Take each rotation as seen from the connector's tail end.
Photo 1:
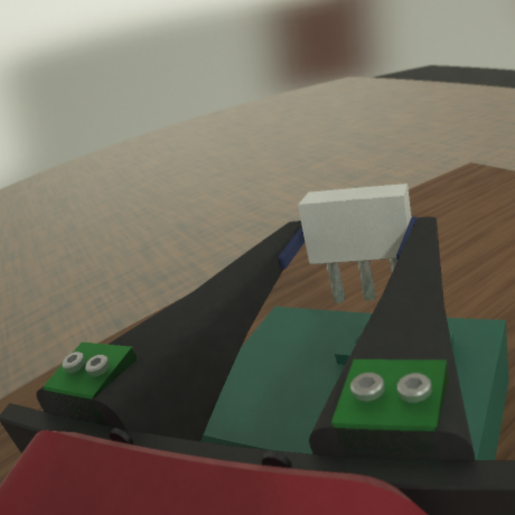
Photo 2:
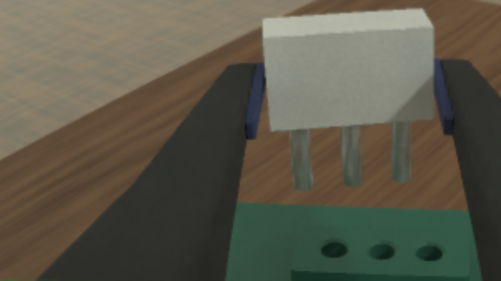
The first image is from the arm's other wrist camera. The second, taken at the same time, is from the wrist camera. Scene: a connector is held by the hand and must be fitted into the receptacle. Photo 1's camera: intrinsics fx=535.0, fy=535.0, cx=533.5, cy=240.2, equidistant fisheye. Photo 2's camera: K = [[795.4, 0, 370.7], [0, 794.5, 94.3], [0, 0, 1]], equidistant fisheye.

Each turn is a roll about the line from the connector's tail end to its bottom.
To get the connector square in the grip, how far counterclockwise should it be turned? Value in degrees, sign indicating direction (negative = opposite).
-5.1
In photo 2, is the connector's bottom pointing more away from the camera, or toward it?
away
